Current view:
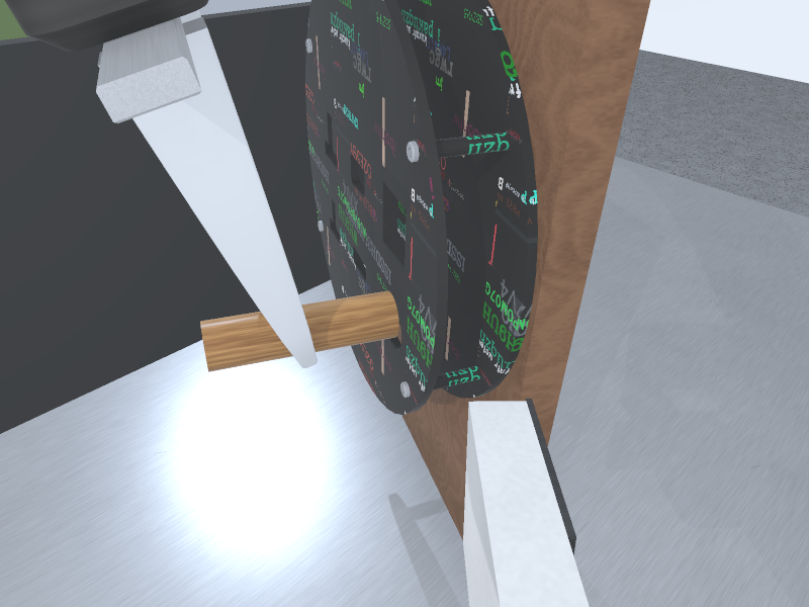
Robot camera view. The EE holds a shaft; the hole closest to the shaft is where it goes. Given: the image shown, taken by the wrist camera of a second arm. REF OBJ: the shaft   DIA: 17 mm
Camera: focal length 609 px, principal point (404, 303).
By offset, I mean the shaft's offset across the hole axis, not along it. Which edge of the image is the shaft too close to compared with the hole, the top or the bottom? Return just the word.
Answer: top

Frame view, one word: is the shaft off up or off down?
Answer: up
